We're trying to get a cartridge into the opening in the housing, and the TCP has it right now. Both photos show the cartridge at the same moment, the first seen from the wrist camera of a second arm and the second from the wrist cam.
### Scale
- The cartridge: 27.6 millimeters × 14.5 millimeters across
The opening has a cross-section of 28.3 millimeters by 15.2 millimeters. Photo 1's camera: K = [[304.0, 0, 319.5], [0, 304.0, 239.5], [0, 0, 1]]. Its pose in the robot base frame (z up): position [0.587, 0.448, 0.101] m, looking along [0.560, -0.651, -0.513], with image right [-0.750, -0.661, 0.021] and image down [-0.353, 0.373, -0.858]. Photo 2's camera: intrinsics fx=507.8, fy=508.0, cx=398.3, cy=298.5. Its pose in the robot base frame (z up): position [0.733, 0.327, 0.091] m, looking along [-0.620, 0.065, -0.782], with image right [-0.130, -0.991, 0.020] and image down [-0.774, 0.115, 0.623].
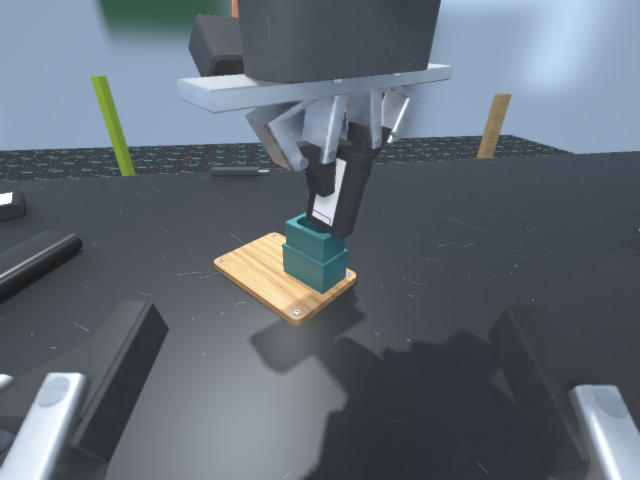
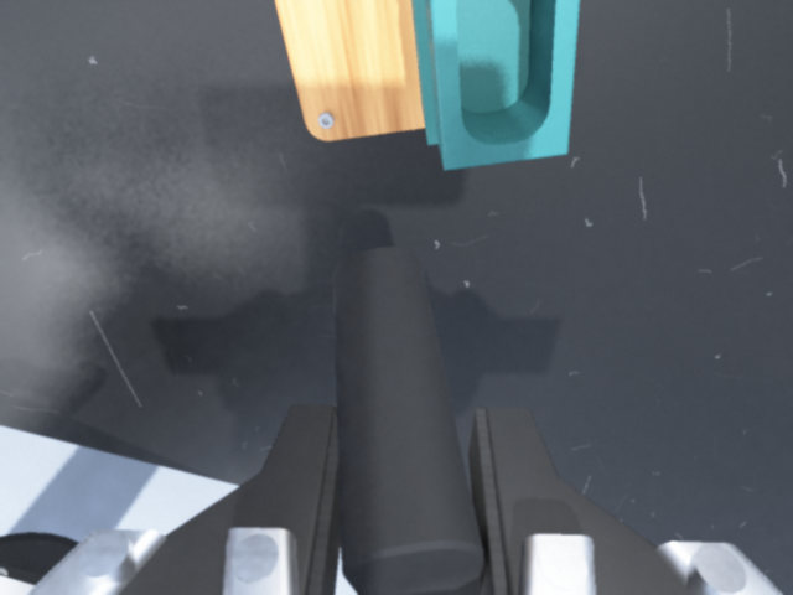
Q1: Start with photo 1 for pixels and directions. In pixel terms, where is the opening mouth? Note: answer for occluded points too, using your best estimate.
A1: [315, 224]
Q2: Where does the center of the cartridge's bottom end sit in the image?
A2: [328, 224]
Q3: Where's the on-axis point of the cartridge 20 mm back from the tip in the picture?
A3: [336, 191]
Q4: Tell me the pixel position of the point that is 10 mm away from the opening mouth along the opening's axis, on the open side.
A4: [315, 211]
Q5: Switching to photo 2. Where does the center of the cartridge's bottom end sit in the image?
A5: [385, 307]
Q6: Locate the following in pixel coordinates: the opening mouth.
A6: [505, 59]
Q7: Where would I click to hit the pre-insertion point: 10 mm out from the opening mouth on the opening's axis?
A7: [518, 77]
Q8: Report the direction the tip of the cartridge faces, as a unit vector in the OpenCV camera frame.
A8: [-0.11, -0.71, 0.69]
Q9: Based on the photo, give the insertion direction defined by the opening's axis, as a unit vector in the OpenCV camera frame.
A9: [-0.02, -0.62, 0.78]
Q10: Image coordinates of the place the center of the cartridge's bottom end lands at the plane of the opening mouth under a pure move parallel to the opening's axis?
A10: [385, 242]
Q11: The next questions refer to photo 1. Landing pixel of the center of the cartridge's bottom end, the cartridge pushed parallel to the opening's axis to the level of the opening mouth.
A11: [327, 256]
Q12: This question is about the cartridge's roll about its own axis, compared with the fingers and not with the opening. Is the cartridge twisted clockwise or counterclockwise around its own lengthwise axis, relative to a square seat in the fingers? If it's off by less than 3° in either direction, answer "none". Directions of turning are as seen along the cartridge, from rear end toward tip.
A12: Counterclockwise
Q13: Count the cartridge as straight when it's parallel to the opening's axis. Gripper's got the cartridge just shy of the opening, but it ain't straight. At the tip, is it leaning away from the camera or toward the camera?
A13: Away
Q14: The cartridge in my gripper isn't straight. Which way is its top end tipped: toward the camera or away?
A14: Toward the camera.
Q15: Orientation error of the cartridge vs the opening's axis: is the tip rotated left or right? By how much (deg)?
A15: 9° left
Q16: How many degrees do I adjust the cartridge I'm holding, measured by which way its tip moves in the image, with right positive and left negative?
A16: 9°
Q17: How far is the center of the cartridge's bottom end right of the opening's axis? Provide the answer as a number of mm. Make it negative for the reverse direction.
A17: 8.2
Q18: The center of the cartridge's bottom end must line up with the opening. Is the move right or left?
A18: Left
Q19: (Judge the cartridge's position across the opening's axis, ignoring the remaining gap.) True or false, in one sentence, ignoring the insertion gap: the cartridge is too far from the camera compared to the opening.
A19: False, it is not too far from the camera.
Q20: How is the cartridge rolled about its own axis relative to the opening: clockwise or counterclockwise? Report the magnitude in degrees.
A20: 1° counterclockwise
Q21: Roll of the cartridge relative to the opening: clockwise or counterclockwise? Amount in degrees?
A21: 1° counterclockwise
